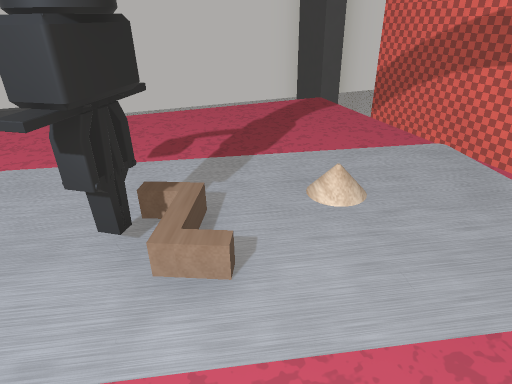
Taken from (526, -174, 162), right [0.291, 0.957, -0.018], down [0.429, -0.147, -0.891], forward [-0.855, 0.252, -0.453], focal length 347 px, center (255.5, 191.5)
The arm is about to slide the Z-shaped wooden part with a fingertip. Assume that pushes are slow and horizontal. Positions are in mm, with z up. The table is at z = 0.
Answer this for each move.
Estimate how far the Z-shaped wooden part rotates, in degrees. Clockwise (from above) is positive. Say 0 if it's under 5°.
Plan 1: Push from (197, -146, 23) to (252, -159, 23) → 0
